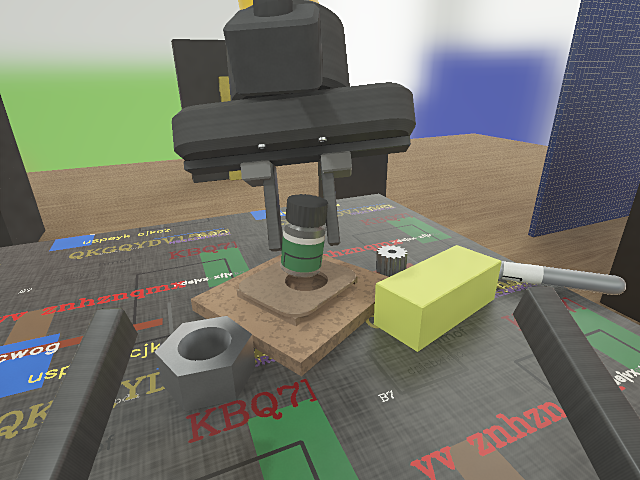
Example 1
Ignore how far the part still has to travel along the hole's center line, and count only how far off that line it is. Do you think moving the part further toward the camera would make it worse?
Yes
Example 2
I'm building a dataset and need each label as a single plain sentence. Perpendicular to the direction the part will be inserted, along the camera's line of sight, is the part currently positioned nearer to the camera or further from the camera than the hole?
It is positioned nearer to the camera.
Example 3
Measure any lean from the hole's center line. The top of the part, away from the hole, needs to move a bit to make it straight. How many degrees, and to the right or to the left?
7° to the left
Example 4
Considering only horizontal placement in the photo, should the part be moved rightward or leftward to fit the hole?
It should be moved rightward.
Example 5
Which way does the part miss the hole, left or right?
left
